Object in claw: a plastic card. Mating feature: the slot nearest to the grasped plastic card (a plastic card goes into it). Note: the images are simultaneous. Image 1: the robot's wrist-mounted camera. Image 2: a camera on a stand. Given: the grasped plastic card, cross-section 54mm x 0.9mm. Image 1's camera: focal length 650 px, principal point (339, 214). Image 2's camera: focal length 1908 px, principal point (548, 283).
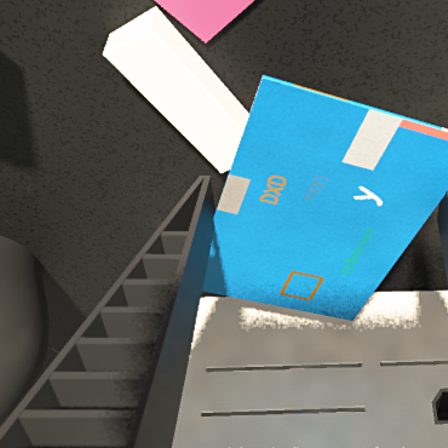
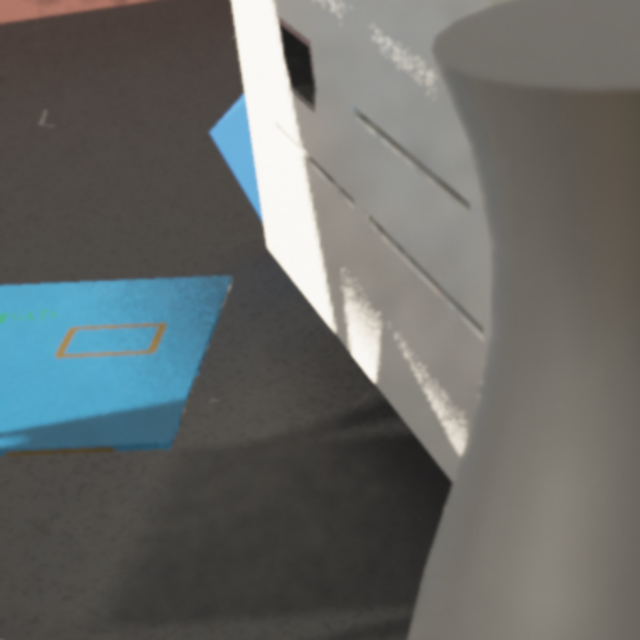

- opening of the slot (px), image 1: (284, 366)
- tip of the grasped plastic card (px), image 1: (273, 304)
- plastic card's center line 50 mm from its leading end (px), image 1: (325, 207)
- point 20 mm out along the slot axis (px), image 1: (280, 336)
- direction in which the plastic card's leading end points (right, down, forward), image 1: [-0.35, 0.61, 0.71]
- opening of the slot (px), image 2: (419, 270)
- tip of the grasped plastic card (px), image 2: (205, 353)
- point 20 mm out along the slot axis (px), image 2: (279, 299)
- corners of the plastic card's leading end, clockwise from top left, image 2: (231, 279), (232, 284), (173, 443), (172, 437)
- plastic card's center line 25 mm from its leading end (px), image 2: (19, 362)
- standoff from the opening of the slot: 31.2 mm
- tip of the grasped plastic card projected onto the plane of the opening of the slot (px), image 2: (426, 306)
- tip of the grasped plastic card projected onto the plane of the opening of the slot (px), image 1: (279, 354)
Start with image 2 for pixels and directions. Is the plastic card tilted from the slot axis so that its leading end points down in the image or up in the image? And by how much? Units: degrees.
down, 9 deg
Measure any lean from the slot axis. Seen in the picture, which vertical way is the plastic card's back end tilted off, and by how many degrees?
Up, 9°
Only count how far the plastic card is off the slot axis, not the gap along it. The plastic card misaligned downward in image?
Yes
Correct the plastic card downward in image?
No
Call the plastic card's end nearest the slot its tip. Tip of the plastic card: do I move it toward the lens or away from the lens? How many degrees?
Away from the lens, 18°
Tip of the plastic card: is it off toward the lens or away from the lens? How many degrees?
Toward the lens, 18°
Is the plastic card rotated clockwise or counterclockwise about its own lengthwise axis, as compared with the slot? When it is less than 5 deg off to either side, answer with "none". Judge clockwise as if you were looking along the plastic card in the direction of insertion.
none
